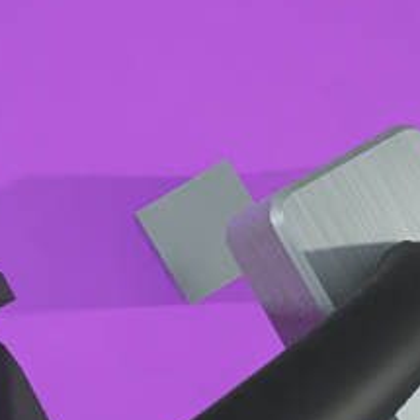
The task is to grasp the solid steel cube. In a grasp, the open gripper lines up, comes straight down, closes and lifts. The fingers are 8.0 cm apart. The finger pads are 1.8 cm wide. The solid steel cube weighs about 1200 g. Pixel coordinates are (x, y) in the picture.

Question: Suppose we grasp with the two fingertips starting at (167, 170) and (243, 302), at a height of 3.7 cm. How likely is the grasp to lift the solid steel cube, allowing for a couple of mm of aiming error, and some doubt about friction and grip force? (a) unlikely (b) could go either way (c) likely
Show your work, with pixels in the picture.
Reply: Way in: clear.
The fingers overlap it by 1.7 cm from their tips.
Width at the pads: 5.4 cm
Once gripped, the pads press on it head-on.
Weight: about 1200 g
Center of mass: (203, 235), 0.1 cm horizontally from the middle of where it's gripped
The pads can hold that.
Answer: c
